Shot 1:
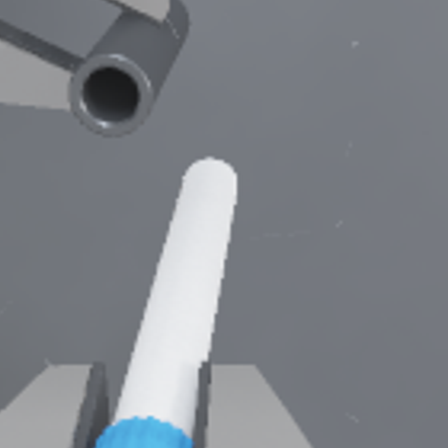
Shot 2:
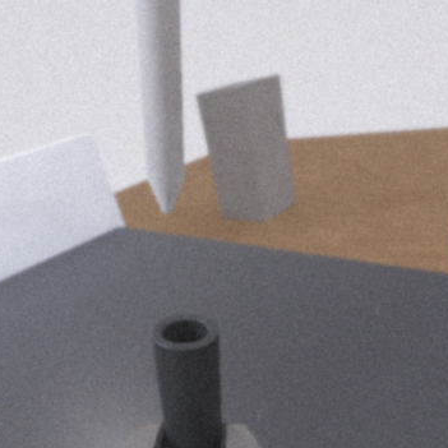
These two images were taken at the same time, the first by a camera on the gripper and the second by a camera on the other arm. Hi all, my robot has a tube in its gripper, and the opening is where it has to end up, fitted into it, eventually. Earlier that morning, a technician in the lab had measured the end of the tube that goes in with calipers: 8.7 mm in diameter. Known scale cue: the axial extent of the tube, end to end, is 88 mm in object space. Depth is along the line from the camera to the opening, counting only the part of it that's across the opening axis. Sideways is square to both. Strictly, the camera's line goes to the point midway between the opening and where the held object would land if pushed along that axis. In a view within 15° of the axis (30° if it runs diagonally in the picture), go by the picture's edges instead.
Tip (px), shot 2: [167, 211]
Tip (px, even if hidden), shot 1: [215, 165]
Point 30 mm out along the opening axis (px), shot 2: [172, 190]
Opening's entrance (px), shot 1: [109, 96]
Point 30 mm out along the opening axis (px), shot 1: [76, 148]
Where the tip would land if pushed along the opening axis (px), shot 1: [224, 129]
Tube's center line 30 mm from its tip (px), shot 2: [159, 53]
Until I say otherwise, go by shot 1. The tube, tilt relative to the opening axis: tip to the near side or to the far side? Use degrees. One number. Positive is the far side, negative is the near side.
-3
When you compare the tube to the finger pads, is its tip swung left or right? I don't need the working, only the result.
Right
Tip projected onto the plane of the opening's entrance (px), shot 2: [175, 288]
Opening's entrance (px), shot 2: [185, 329]
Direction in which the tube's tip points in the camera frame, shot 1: [0.05, -0.46, 0.89]
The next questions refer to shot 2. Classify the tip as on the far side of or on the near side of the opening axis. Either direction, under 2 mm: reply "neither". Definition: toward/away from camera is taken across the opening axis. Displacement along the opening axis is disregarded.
Far side
